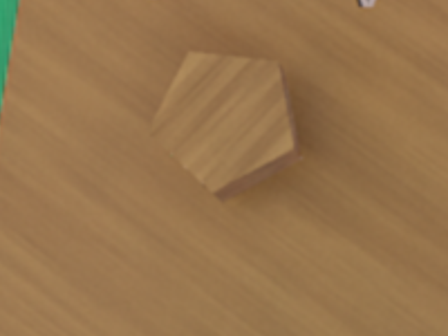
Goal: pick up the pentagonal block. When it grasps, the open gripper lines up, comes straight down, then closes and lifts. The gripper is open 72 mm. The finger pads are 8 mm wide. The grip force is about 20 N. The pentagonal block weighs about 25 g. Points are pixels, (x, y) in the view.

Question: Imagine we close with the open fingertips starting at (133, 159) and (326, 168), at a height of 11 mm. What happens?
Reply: A finger catches its edge, and pushes it aside.
